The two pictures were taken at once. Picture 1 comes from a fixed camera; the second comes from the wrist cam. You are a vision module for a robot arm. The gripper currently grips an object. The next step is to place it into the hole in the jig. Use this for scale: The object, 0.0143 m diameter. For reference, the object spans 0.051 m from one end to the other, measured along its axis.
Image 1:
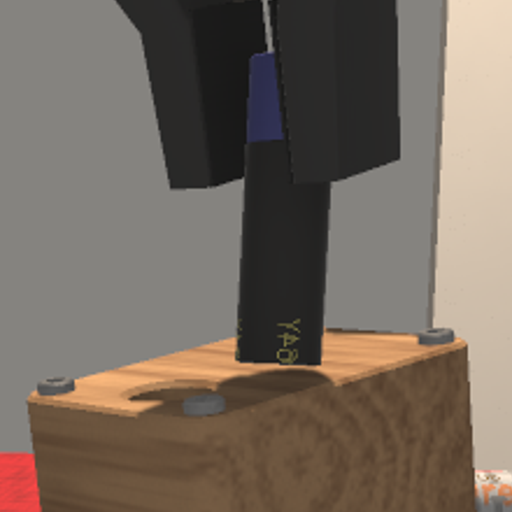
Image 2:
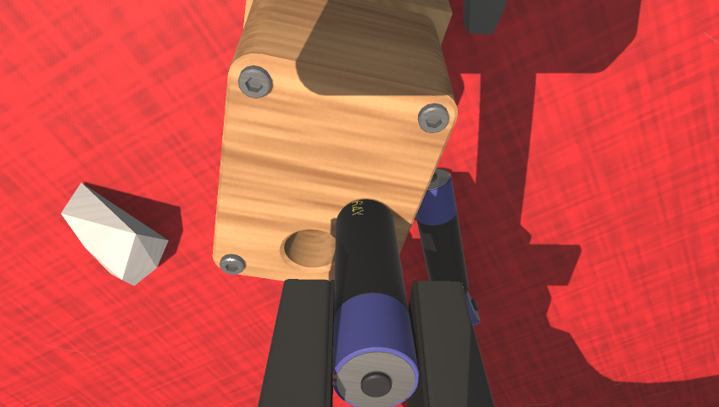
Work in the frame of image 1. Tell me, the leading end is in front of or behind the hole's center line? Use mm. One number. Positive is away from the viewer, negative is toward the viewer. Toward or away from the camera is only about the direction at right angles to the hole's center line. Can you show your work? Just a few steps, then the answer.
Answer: Image 1: leading end at [277, 364], hole at [170, 390]
Image 2: leading end at [364, 224], hole at [311, 252]
Let g be the gap along the axis, d the offset away from image 1's camera, and s the offset to the right in image 1
s ≈ 18.2 mm
In image 1 it looks 2.3 mm out along the axis: 0.98 g + 0.2 d - 0.01 s = 2.3
In image 2 it looks -7.7 mm out along the axis: 0.74 g - 0.52 d - 0.43 s = -7.7
Solving: g = 2.0 mm, d = 2.6 mm
Final answer: +2.6

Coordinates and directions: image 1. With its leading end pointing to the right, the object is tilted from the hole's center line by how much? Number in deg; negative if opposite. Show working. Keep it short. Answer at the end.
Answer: Leading end at [277, 364]
20 mm back along its center line: [284, 243]
If it were straight, that would be at [267, 244]
The difference has a component of 17.6 px to the right
At about 6.13 px/mm, that's 17.6 / 6.13 = 2.9 mm
Its tail end leans asin(2.9 / 20) = 8° that way, so its leading end points to the left
Final answer: -8

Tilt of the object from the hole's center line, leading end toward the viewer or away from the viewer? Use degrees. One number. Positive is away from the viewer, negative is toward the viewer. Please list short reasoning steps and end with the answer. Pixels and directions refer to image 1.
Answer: If it were straight, the object would be seen about 79° from end-on
It's seen about 90° from end-on
Its tail end leans 90 - 79 = 11° away from the viewer, so its leading end points toward the viewer
Final answer: -11

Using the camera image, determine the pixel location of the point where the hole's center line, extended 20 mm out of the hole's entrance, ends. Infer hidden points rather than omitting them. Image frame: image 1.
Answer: [157, 270]

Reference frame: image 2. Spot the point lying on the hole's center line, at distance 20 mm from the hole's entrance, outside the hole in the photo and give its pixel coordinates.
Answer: [307, 315]

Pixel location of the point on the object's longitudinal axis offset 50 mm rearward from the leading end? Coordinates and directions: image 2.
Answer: [375, 381]

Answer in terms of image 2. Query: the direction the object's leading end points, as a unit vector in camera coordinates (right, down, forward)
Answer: [-0.03, -0.48, 0.88]

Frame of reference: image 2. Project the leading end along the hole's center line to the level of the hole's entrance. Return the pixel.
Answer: [364, 218]

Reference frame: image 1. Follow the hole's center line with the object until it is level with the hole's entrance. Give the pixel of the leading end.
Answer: [278, 376]
